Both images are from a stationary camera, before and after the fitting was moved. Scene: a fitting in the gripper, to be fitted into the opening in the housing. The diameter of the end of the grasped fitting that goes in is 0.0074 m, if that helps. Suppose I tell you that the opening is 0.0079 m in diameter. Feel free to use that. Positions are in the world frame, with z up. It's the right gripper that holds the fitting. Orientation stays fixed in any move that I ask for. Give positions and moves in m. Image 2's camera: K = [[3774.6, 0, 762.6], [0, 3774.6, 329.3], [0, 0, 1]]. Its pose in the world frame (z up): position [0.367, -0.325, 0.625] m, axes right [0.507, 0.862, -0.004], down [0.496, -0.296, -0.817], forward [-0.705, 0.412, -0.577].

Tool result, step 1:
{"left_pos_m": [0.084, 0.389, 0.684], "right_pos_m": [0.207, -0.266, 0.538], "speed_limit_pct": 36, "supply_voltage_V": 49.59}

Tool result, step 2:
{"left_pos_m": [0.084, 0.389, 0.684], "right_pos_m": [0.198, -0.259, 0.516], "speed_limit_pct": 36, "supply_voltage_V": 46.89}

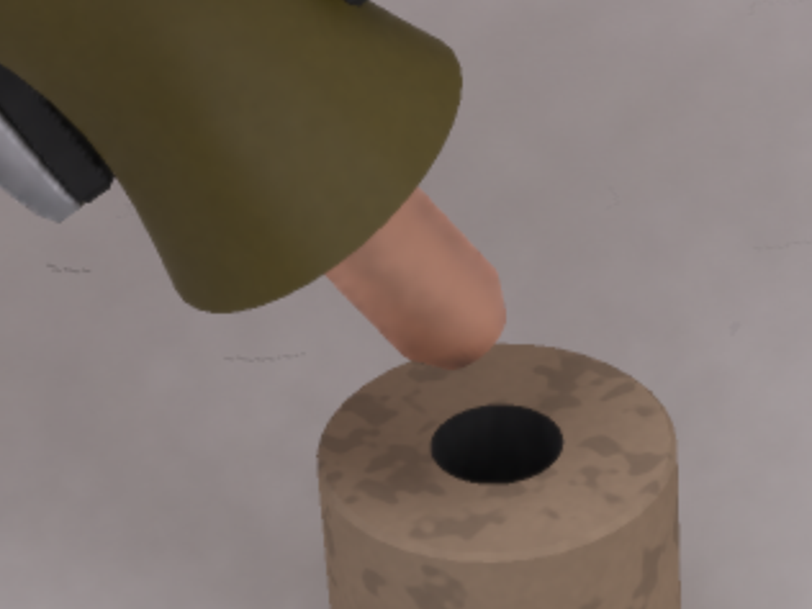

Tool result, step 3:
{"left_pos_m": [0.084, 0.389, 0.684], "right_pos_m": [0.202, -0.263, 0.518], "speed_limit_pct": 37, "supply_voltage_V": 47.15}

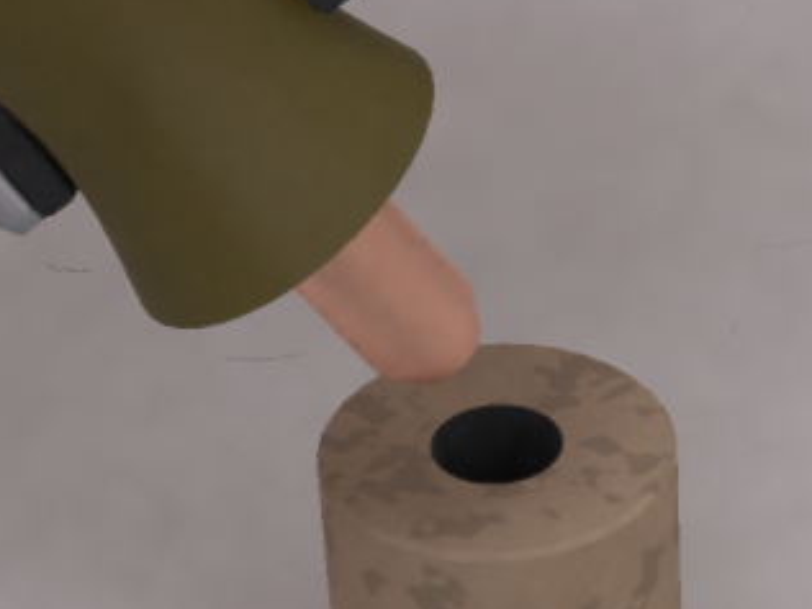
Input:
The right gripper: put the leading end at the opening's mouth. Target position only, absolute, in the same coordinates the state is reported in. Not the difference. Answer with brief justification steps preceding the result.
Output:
Now at [0.202, -0.263, 0.518]
Move by [-0.002, 0.004, -0.009]
x: 0.202 - 0.002 = 0.200
y: -0.263 + 0.004 = -0.259
z: 0.518 - 0.009 = 0.509
=> [0.200, -0.259, 0.509]

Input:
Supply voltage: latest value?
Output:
47.15 V

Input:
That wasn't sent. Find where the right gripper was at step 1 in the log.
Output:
[0.207, -0.266, 0.538]

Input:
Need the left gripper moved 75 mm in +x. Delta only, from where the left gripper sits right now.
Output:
[0.075, 0.000, 0.000]
